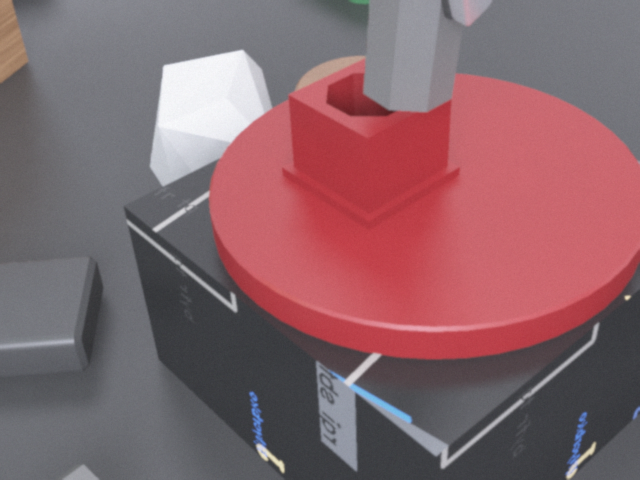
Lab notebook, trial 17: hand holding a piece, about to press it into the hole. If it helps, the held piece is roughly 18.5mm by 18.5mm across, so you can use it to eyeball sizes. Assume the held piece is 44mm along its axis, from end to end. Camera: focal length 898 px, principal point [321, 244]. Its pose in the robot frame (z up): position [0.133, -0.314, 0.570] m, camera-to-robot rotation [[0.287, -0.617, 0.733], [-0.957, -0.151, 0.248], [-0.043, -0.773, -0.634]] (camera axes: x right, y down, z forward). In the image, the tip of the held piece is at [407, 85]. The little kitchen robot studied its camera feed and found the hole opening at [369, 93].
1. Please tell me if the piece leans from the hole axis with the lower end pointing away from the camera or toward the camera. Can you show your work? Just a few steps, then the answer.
If it were straight, the piece would be seen about 61° from end-on
It's seen about 57° from end-on
Its upper end leans 61 - 57 = 4° toward the camera, so its lower end points away from the camera
Final answer: Away
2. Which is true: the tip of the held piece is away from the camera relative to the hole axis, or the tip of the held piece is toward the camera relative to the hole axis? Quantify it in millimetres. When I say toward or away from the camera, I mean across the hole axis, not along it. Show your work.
Lower end at [407, 85], hole at [369, 93]
Gap along the axis ≈ 5.0 mm
Pushed straight in, it lands at [406, 106]
Its miss has a component of 12.6 px toward the camera
Scale that way ≈ 2.34 px/mm
Offset = 12.6 / 2.34 = 5.4 mm
Final answer: Toward, 5.4 mm
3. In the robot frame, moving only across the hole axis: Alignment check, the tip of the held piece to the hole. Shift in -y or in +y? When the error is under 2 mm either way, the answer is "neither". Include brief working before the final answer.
Move right ≈ -8.1 mm, along [0.23, -0.97, 0.00]
Move away from the camera ≈ 5.4 mm, along [0.97, 0.23, 0.00]
y: -8.1 × -0.97 + 5.4 × 0.23 = 9.1 mm
Final answer: +y
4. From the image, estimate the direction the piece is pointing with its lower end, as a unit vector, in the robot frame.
[0.05, 0.09, -0.99]
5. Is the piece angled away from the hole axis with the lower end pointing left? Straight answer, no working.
Yes
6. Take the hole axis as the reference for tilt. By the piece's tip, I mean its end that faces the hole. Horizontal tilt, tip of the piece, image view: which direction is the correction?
Right
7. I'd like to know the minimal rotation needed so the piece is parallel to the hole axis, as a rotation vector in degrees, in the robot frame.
[-5, 3, 0]
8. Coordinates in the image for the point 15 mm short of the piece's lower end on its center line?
[414, 22]
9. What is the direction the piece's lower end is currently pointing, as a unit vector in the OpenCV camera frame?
[-0.03, 0.72, 0.69]
